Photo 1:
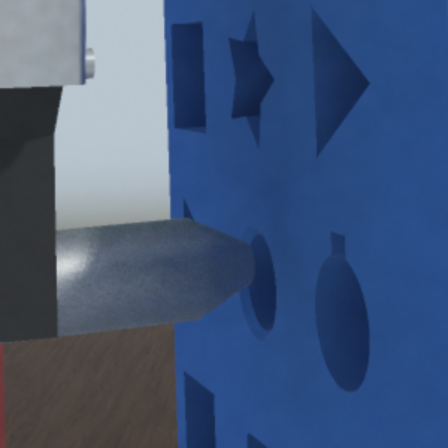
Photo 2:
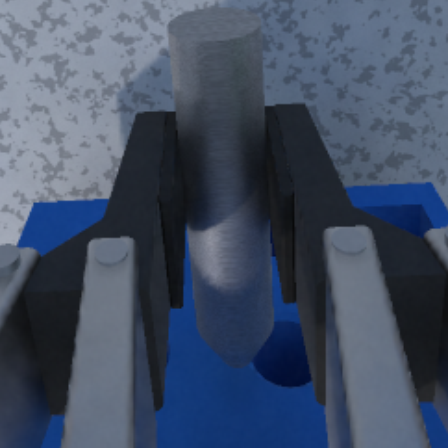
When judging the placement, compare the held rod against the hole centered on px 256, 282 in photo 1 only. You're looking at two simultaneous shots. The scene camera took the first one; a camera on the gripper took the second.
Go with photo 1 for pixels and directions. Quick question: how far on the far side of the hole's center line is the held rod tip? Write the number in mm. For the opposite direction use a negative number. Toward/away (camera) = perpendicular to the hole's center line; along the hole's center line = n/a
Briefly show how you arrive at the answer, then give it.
Photo 1: tip at (247, 262), hole at (256, 282)
Photo 2: tip at (237, 353), hole at (286, 347)
Let g be the gap along the axis, d the offset away from photo 1's camera, and s the offset downward in photo 1
s ≈ -3.6 mm
In photo 1 it looks 1.2 mm out along the axis: 0.94 g + 0.33 d = 1.2
In photo 2 it looks -11.2 mm across the axis (right is positive): 0.96 d - 0.29 s = -11.2
Solving: g = 5.8 mm, d = -12.8 mm
=> -12.8
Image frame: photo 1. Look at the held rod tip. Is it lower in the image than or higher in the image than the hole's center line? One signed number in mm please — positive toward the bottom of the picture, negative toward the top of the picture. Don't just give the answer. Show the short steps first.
Tip at (247, 262), hole at (256, 282)
Gap along the axis ≈ 5.8 mm
Pushed straight in, it lands at (278, 260)
Its miss has a component of 20.5 px toward the top of the picture
Scale that way ≈ 5.64 px/mm
Offset = 20.5 / 5.64 = 3.6 mm
=> -3.6
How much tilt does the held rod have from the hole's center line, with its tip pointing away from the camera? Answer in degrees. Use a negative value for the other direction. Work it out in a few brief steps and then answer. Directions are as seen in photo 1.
If it were straight, the held rod would be seen about 71° from end-on
It's seen about 71° from end-on
Its rear end leans 71 - 71 = 0°
=> 0
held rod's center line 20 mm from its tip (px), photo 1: (138, 274)
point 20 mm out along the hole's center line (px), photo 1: (152, 292)
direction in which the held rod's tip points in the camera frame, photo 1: [0.95, -0.03, 0.30]
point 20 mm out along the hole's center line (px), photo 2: (284, 283)
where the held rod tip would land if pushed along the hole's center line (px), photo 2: (238, 372)
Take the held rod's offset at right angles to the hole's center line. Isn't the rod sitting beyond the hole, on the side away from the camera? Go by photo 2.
No
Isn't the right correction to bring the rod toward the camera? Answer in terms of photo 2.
No
